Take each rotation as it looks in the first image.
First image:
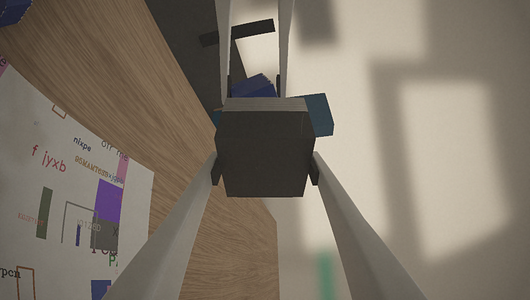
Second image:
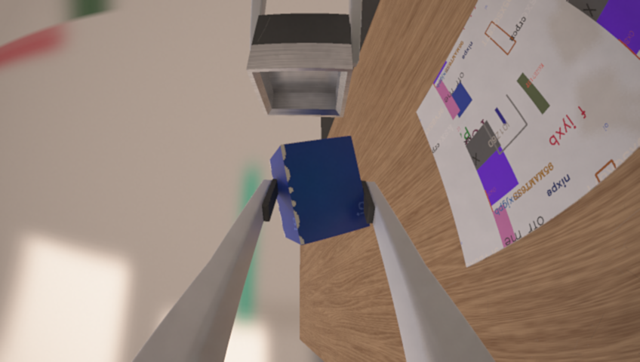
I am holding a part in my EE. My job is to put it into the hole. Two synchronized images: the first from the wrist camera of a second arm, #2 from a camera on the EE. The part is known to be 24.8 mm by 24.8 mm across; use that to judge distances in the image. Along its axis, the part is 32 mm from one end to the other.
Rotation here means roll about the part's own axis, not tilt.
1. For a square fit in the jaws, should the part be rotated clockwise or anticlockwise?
clockwise
